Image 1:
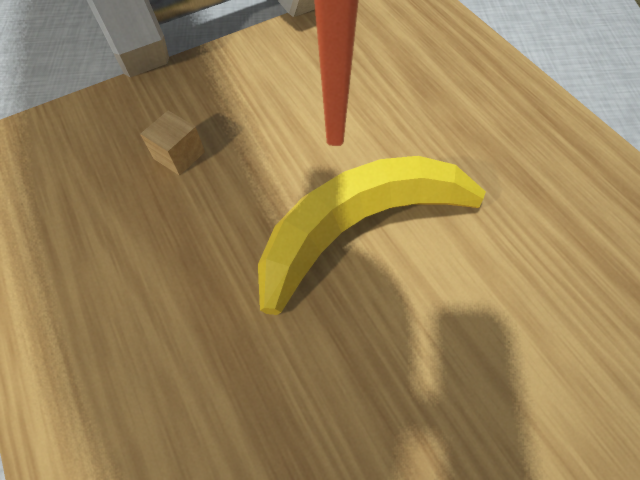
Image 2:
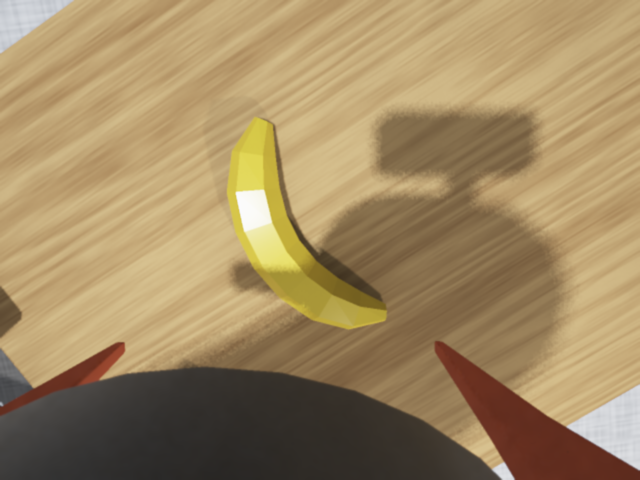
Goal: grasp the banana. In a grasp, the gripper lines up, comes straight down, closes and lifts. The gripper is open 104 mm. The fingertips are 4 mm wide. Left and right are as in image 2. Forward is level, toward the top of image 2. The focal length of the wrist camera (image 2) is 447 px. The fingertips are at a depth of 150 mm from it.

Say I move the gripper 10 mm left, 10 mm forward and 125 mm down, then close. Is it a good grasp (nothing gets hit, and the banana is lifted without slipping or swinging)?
Yes.

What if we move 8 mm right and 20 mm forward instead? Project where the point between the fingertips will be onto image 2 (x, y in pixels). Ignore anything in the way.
(302, 288)

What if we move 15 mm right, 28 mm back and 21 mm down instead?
(322, 392)

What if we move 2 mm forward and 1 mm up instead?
(280, 340)

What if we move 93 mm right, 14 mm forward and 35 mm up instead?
(630, 346)
